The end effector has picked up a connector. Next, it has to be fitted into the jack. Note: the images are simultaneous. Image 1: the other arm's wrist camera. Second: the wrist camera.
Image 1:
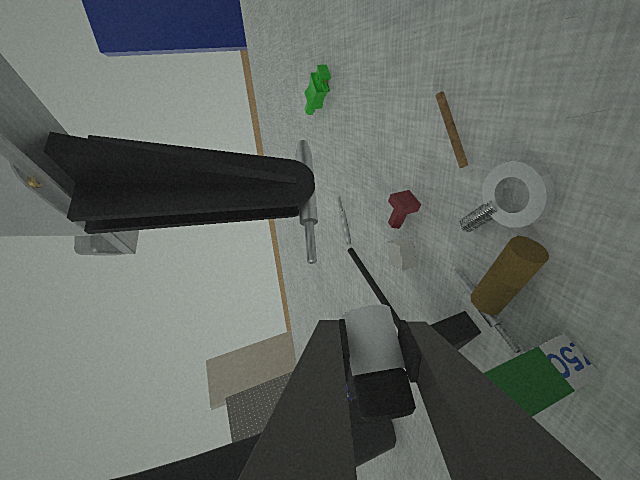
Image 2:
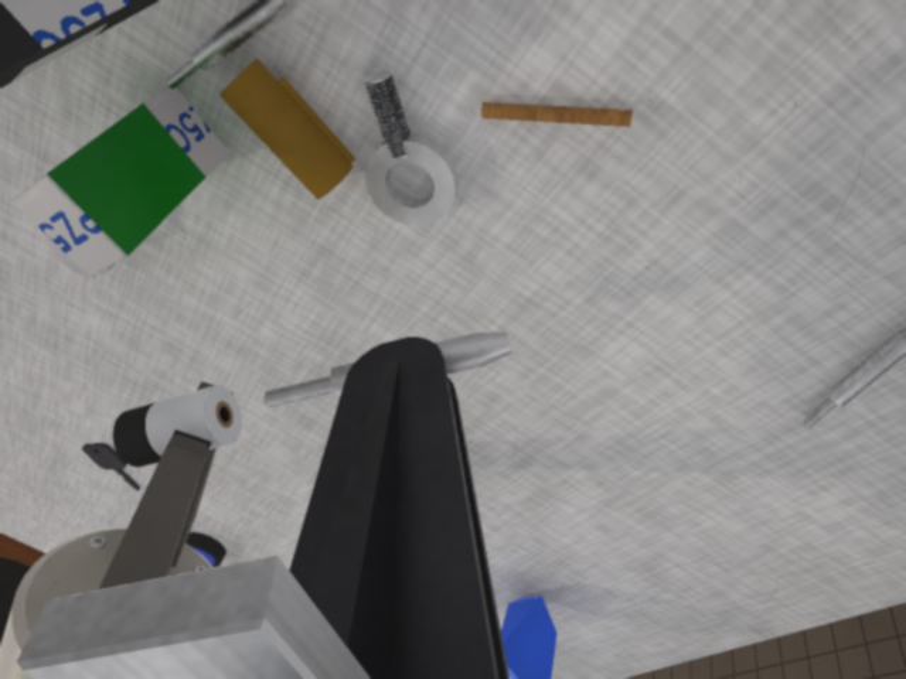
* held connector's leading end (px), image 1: [312, 262]
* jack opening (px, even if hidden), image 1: [365, 311]
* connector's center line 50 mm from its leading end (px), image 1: [303, 160]
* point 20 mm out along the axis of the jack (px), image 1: [353, 257]
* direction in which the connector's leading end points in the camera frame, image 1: [0.08, 0.92, -0.37]
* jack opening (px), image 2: [224, 414]
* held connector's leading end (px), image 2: [266, 399]
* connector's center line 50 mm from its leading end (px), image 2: [468, 352]
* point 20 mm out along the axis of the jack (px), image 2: [288, 397]
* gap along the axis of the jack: 23.8 mm
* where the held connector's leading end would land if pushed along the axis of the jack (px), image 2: [183, 421]
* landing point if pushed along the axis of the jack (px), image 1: [321, 322]
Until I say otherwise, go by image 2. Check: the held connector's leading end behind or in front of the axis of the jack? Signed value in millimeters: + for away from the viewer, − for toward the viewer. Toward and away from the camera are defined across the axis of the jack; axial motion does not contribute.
-17.4
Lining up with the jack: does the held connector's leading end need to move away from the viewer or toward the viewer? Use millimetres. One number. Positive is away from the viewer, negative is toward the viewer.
17.4
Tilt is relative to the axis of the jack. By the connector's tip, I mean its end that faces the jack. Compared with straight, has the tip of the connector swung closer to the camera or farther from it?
closer
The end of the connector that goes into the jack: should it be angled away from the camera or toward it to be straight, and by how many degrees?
Away from the camera, 5°
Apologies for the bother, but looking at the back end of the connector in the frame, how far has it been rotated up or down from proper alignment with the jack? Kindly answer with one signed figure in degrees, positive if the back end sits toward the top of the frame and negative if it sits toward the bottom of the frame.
-2°
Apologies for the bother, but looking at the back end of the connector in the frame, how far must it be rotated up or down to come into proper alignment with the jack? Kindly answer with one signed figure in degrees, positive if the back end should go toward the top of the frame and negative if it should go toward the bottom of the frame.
+2°
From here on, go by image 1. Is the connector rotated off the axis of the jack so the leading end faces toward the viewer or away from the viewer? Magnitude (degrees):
away, 4°
